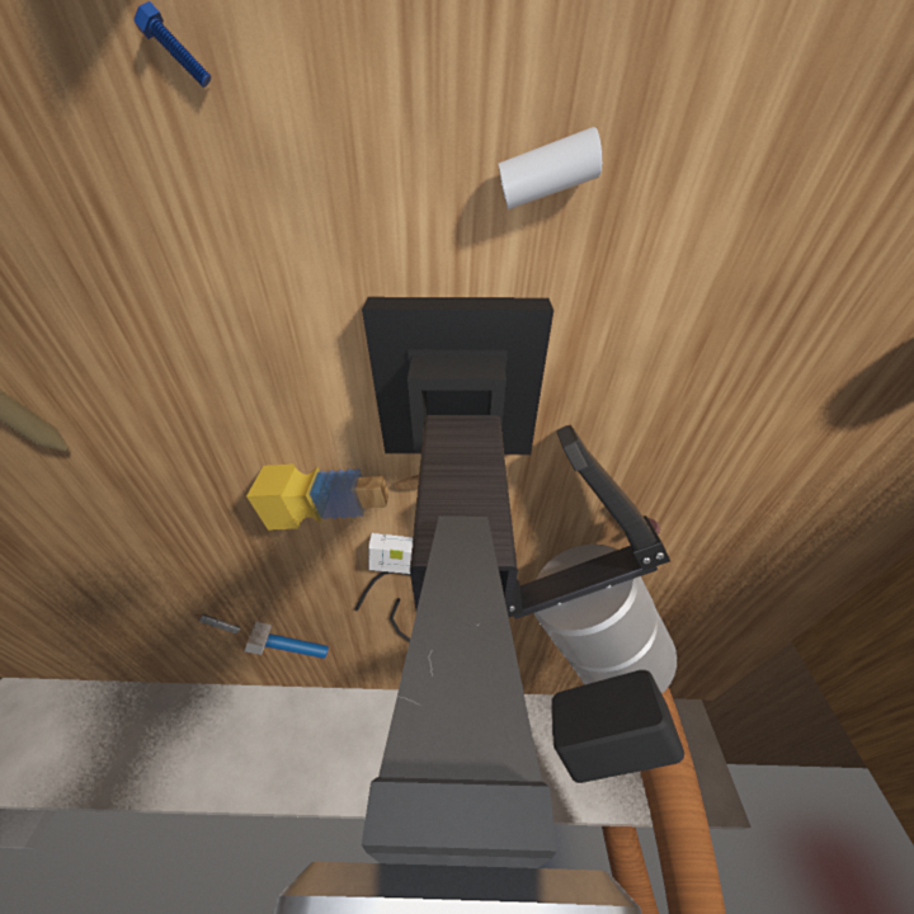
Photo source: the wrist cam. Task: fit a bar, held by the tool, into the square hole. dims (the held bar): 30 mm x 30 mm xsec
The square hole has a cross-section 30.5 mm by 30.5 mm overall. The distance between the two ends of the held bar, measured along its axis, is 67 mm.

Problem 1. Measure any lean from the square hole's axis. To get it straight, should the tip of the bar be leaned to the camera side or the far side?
Lean it 2° to the far side.
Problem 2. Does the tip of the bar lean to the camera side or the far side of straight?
It leans to the camera side, by 2°.
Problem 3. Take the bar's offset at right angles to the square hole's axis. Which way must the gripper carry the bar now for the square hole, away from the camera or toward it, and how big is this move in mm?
Away from the camera, 1.8 mm.
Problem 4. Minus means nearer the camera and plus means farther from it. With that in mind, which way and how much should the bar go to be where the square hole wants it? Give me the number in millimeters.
+1.8 mm
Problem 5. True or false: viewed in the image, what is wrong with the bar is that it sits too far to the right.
True
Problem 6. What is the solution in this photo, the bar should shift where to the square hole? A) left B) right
A
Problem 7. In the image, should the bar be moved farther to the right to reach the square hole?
No
